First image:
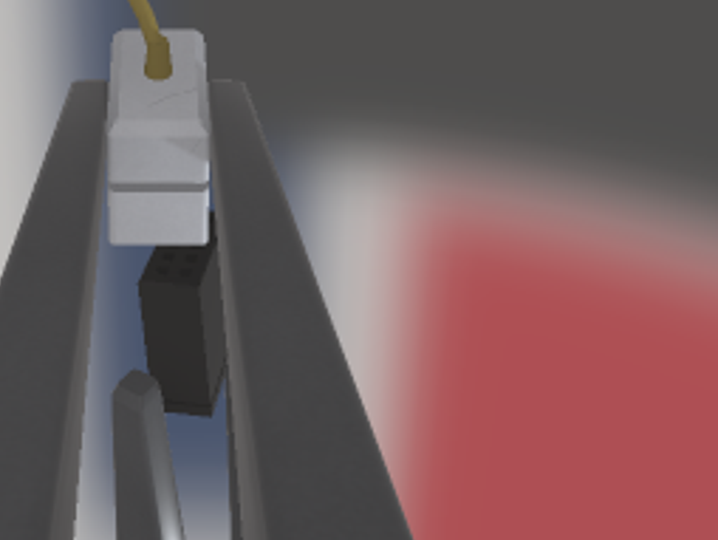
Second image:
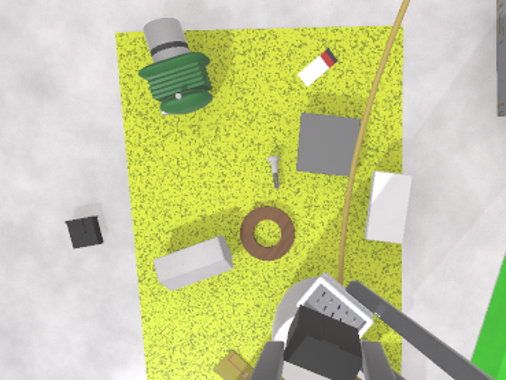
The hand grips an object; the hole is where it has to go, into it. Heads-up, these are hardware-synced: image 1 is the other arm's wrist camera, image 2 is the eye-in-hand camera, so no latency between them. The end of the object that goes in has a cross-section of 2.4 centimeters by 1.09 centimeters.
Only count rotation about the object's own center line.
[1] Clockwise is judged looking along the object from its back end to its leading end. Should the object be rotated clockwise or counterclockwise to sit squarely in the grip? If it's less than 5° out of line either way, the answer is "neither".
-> counterclockwise
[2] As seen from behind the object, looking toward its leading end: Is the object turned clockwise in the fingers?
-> yes
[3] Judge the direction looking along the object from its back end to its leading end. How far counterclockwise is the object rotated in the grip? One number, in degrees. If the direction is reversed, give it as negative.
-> -24
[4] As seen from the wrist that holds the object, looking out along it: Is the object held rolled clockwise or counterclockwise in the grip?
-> clockwise
